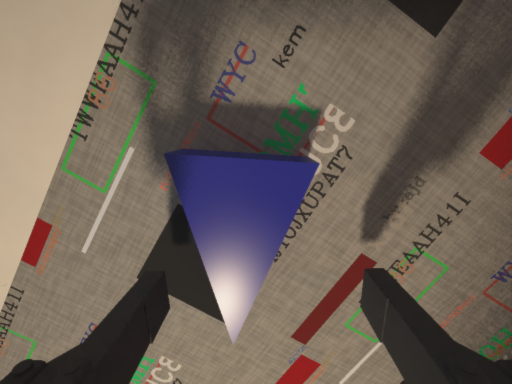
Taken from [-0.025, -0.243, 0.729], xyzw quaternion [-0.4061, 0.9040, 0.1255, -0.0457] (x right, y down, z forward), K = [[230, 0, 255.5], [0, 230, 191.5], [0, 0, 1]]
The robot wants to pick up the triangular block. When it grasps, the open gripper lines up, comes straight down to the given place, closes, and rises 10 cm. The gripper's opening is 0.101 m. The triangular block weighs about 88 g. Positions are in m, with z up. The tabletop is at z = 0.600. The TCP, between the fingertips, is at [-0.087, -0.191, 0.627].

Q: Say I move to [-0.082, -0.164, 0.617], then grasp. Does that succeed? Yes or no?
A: Yes

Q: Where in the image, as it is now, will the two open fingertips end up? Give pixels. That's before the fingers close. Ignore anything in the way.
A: [137, 298] and [310, 296]

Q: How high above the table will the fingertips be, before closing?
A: 0.017 m

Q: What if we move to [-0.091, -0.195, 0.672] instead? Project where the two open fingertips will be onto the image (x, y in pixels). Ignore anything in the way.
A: [134, 380] and [438, 380]

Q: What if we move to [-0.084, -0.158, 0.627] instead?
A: [122, 320] and [307, 319]

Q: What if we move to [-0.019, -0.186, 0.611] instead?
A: [81, 195] and [267, 191]

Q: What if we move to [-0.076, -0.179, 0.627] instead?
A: [137, 289] and [331, 287]

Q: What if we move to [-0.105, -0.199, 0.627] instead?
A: [202, 303] and [394, 301]

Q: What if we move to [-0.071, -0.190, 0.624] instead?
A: [147, 267] and [340, 265]

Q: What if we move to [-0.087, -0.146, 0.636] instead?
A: [104, 347] and [297, 347]
